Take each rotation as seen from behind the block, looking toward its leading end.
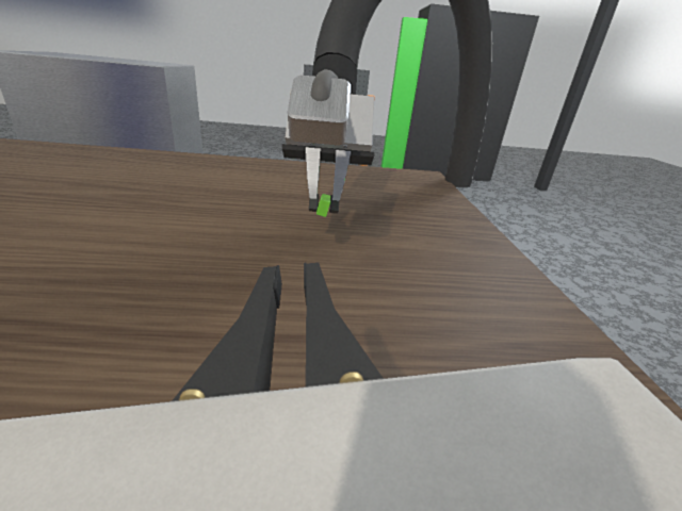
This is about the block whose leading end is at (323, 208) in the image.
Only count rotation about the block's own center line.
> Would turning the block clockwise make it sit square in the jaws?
yes
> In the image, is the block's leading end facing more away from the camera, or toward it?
toward
